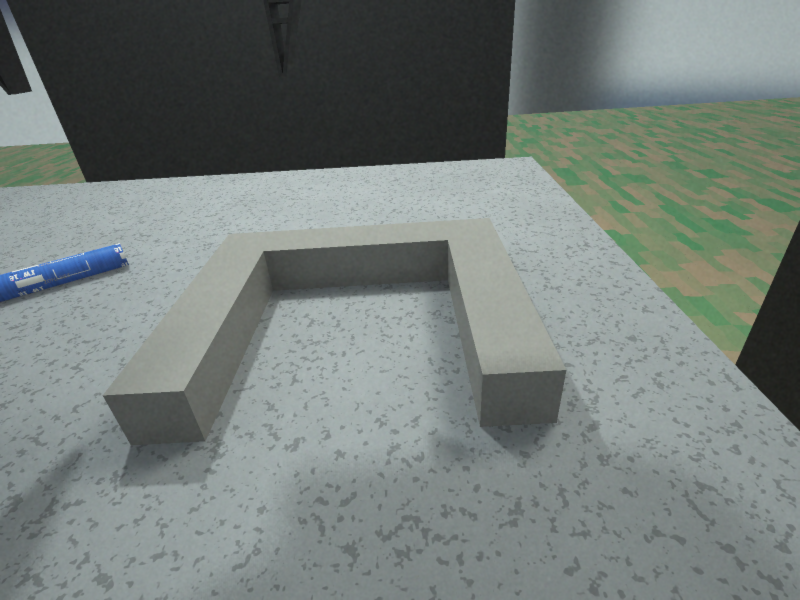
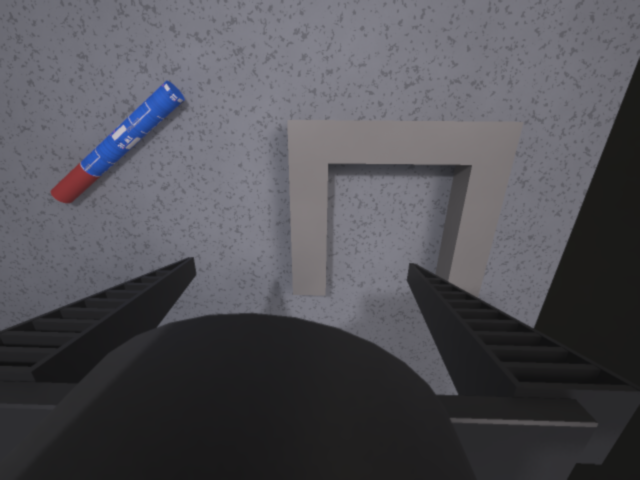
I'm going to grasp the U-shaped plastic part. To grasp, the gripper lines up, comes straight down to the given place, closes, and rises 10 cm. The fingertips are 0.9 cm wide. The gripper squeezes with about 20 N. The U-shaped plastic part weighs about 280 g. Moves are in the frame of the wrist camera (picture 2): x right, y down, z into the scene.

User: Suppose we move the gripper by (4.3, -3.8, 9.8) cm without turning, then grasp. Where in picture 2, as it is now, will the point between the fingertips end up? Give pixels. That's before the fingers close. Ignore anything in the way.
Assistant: (360, 211)

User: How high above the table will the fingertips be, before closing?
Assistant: 1.4 cm

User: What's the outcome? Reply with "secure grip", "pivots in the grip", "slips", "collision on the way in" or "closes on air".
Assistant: collision on the way in

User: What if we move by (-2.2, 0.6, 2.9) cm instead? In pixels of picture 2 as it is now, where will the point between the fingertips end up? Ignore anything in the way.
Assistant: (267, 273)

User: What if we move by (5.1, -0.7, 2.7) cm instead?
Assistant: (391, 252)
